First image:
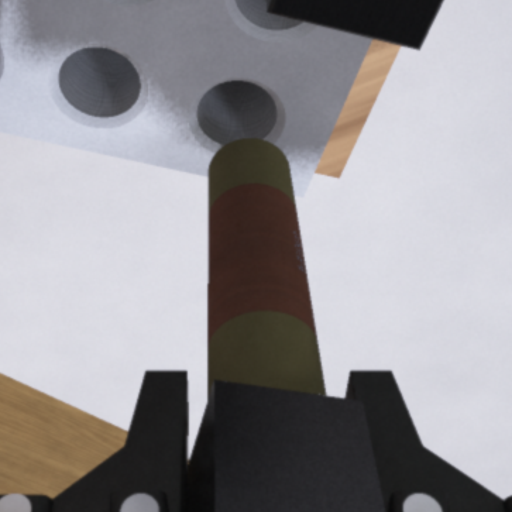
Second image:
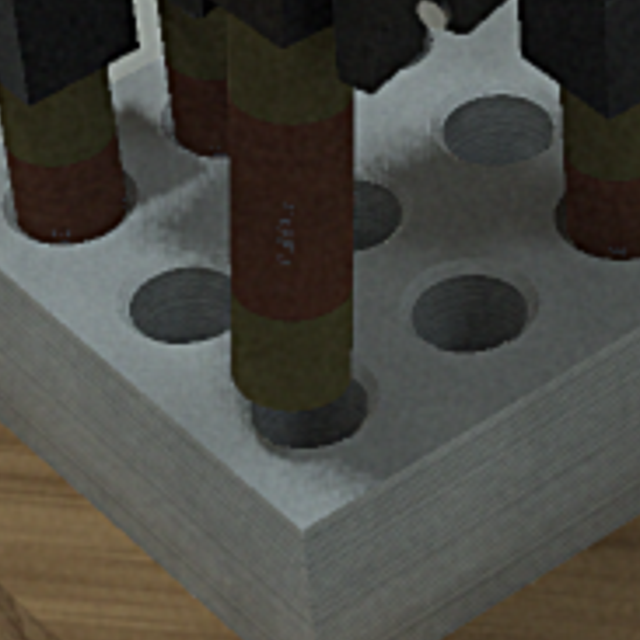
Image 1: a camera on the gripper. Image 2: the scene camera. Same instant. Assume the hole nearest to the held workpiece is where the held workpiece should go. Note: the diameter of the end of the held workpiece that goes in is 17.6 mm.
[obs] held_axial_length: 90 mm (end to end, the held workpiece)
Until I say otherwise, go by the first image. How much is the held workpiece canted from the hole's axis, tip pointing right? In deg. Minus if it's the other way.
-2
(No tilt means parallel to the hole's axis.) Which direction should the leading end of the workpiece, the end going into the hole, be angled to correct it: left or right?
right
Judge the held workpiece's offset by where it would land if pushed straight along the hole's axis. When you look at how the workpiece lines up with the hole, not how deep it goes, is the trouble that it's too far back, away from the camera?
Yes
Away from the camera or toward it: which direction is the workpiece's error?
Away from the camera.
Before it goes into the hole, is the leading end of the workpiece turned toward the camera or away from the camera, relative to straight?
away
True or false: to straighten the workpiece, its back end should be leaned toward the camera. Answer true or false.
false
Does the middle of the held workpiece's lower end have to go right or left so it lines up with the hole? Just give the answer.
left
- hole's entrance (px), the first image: (236, 119)
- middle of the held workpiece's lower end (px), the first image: (249, 173)
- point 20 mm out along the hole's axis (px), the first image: (236, 176)
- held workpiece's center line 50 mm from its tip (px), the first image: (262, 343)
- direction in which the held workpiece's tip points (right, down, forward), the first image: [0.00, -0.56, 0.83]
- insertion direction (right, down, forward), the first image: [0.03, -0.64, 0.77]
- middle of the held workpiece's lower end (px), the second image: (291, 372)
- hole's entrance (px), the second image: (308, 399)
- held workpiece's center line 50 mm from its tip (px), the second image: (291, 97)
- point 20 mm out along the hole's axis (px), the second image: (297, 300)
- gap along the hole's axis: 12 mm
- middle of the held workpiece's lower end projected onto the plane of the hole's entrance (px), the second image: (298, 429)
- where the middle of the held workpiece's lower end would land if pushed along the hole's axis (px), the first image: (248, 141)
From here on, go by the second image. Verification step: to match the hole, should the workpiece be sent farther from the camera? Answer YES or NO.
YES
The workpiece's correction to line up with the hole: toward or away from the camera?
Away
